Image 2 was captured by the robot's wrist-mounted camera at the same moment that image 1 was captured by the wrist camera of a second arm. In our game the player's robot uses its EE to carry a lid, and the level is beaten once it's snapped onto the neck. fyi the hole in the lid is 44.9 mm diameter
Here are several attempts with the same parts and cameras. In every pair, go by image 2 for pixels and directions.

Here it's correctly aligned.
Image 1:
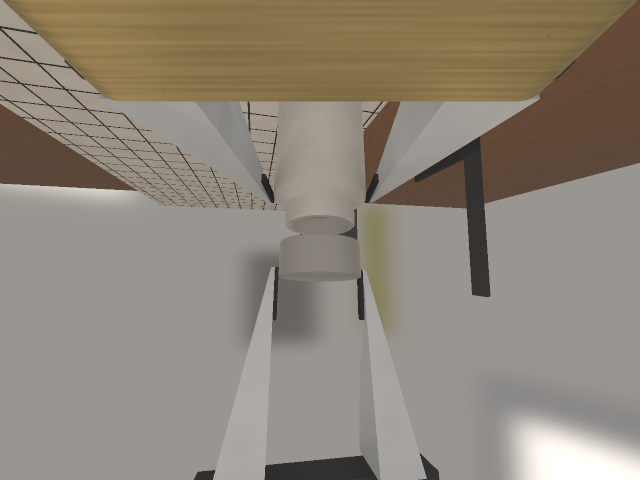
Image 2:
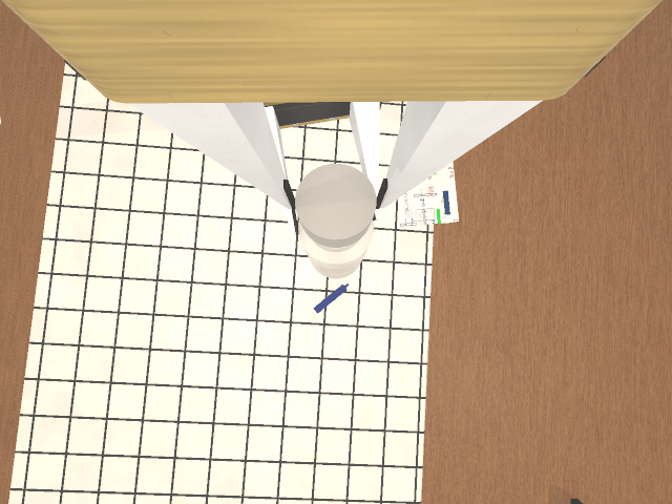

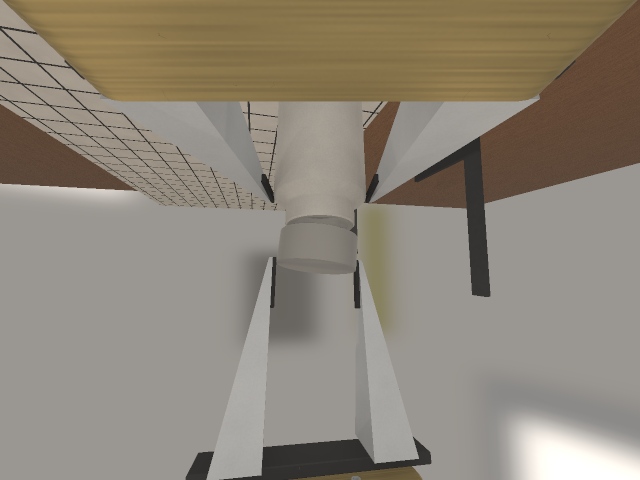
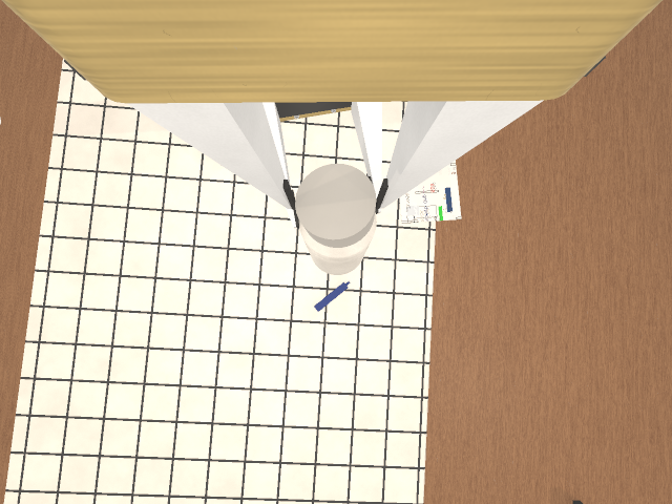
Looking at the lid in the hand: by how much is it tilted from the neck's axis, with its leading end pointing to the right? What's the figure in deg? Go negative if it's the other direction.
5.4

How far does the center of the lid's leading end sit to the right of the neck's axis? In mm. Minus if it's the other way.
0

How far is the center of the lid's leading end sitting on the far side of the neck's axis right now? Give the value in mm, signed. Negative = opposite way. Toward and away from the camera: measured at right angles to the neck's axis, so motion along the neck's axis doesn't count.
-3
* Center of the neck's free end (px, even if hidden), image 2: [337, 210]
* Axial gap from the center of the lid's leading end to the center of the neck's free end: 5 mm

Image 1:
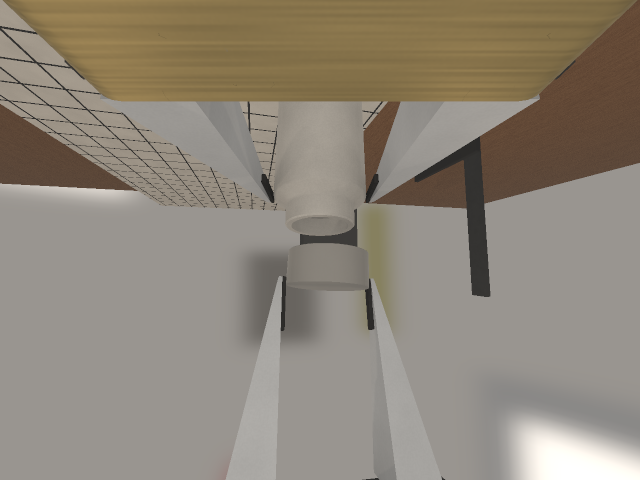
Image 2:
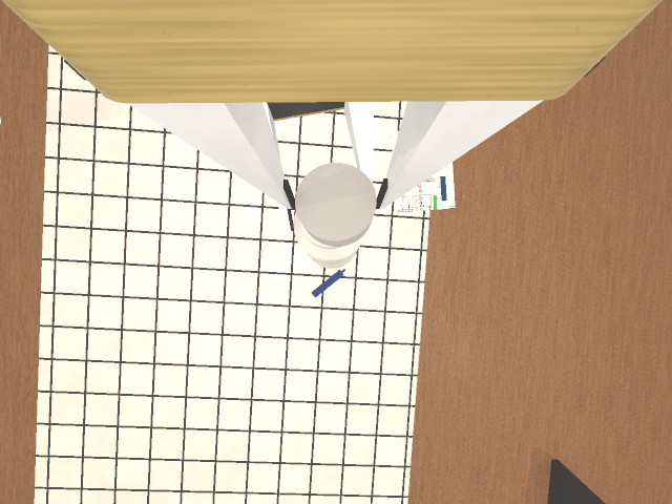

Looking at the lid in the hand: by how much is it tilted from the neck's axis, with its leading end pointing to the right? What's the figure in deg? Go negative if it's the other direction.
2.5

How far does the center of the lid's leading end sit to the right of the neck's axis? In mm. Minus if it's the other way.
5

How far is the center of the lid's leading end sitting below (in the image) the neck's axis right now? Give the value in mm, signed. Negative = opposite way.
0
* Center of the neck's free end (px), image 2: [329, 217]
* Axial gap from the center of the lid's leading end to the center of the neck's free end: 17 mm
